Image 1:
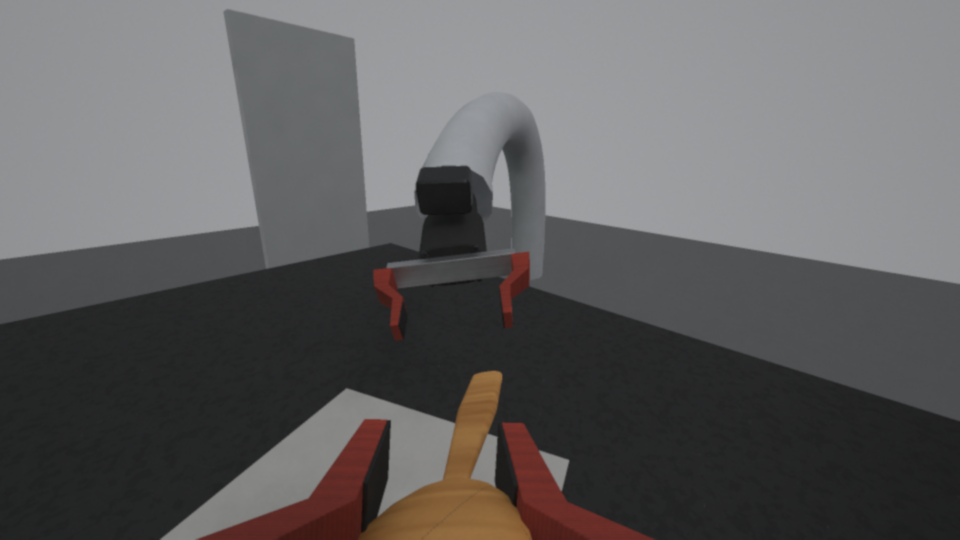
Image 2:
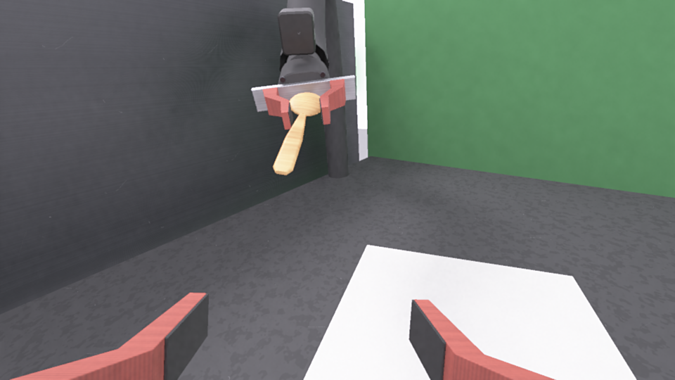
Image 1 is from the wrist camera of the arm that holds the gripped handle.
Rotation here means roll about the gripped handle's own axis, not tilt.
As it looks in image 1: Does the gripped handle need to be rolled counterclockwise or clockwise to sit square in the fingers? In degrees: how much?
Clockwise, 12 degrees
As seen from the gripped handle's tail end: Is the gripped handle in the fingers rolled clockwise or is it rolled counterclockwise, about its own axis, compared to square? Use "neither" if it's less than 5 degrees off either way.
Counterclockwise
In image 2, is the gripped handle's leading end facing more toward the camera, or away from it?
Toward
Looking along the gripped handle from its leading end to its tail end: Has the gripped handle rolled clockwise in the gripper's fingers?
Yes
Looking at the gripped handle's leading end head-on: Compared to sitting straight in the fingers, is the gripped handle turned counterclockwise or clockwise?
Clockwise
